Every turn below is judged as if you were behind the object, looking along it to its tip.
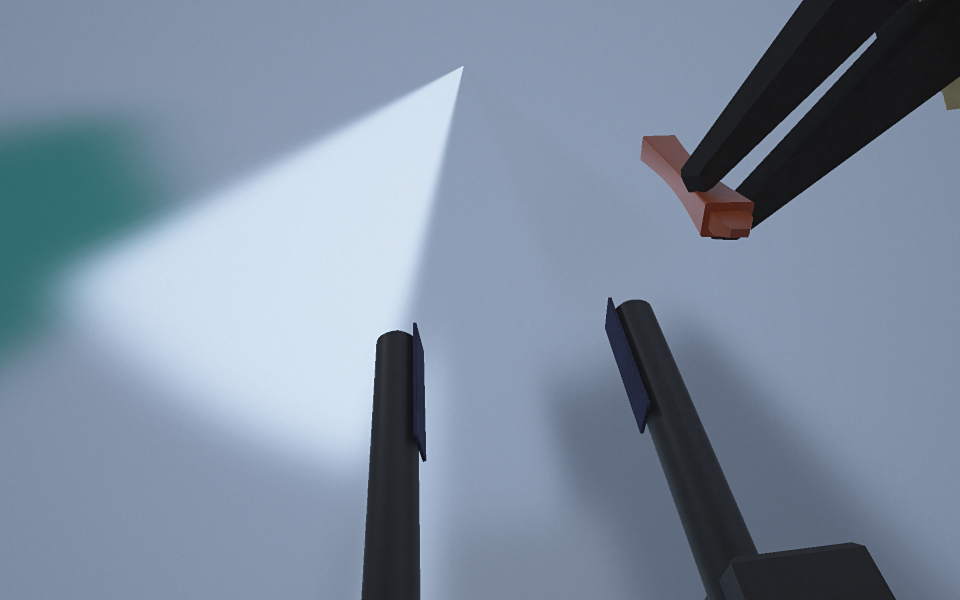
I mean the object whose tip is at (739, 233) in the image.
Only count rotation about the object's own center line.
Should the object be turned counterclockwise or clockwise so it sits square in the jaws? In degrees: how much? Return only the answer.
clockwise, 31°
